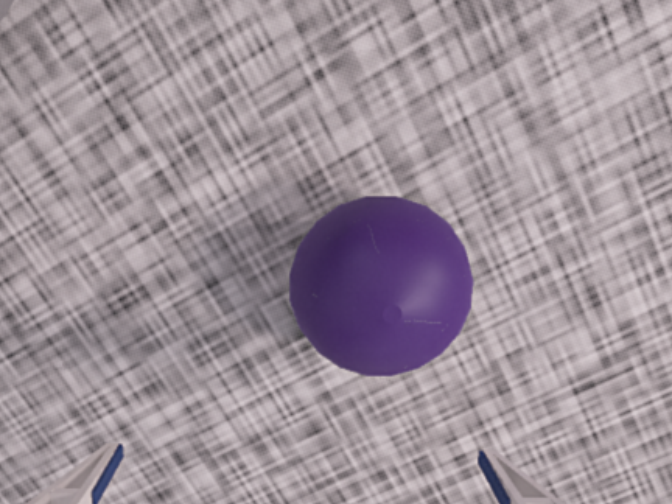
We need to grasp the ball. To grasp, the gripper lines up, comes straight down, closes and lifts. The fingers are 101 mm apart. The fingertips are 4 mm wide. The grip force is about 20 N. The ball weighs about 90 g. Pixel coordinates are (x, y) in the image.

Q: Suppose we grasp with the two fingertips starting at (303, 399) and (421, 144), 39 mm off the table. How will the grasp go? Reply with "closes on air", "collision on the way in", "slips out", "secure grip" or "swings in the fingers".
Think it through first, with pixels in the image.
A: Way in: clear.
The fingers overlap it by 26 mm from their tips.
Width at the pads: 62 mm
Once gripped, the pads press on it about 15° from head-on.
Weight: about 90 g
Center of mass: (378, 286), 9 mm horizontally from the middle of where it's gripped
The pads can hold that.
Answer: secure grip
